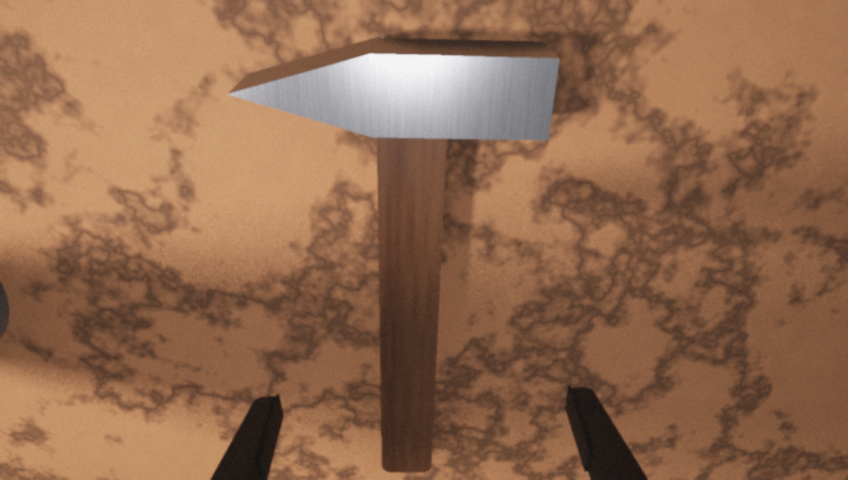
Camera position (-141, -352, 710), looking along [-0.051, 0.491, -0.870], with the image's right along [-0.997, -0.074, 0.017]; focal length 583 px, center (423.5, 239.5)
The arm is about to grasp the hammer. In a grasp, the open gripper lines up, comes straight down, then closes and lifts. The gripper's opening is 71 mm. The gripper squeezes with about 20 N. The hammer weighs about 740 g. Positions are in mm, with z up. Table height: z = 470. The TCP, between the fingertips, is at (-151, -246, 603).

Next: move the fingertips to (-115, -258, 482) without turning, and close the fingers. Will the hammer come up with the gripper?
No
